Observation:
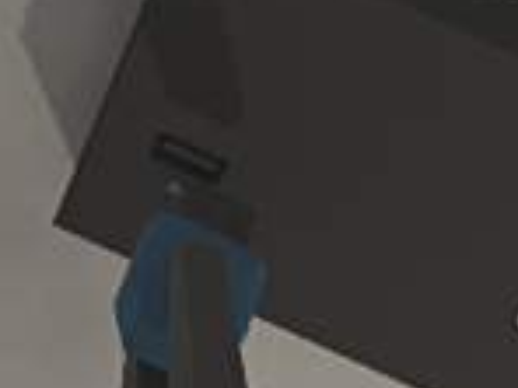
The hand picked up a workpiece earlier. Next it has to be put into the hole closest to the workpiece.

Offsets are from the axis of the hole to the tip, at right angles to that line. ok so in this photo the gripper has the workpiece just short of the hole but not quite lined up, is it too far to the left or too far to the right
too far to the right

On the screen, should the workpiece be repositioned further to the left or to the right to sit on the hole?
It should be repositioned further to the left.

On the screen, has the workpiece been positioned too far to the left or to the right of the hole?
It has been positioned too far to the right.
